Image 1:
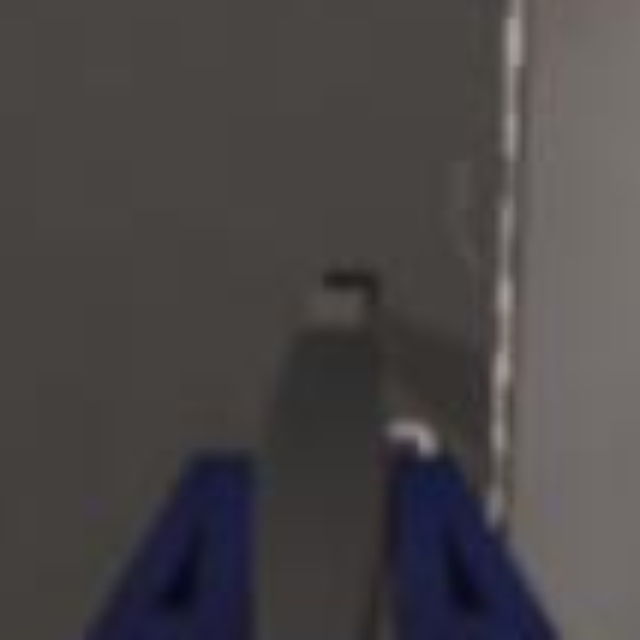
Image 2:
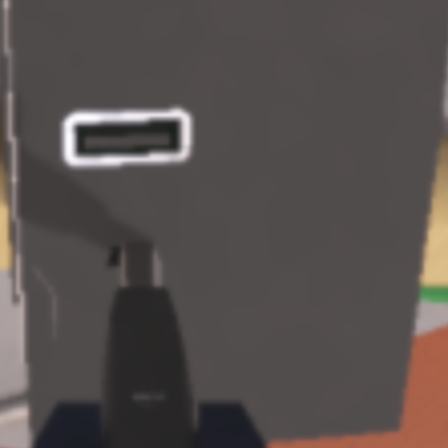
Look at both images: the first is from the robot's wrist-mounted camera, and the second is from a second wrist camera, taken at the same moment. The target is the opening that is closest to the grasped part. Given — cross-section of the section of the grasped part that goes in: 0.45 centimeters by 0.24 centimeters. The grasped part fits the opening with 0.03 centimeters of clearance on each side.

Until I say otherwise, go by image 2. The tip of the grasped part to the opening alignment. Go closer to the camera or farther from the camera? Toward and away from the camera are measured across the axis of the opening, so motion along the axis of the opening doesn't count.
farther
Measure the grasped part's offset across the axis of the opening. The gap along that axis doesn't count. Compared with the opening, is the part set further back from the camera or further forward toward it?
Further forward
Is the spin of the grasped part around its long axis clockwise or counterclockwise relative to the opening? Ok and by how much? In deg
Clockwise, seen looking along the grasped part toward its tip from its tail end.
Can't tell exactly from this view: somewhere between 10 degrees clockwise and 19 degrees counterclockwise. A closer look or another angle would help.
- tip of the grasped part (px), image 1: [337, 300]
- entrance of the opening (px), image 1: [352, 288]
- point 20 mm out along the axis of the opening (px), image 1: [330, 389]
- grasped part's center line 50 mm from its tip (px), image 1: [314, 613]
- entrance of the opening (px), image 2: [127, 256]
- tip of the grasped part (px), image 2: [139, 249]
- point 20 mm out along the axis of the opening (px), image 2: [143, 364]
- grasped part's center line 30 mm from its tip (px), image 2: [147, 421]
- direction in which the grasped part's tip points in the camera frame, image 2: [-0.03, -0.43, 0.90]
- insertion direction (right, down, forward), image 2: [-0.10, -0.43, 0.90]
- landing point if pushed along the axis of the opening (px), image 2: [138, 248]
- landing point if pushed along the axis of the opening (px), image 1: [337, 299]
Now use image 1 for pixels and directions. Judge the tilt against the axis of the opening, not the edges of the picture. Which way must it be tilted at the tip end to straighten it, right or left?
right
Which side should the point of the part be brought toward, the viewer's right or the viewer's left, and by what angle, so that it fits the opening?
The viewer's right, 3°
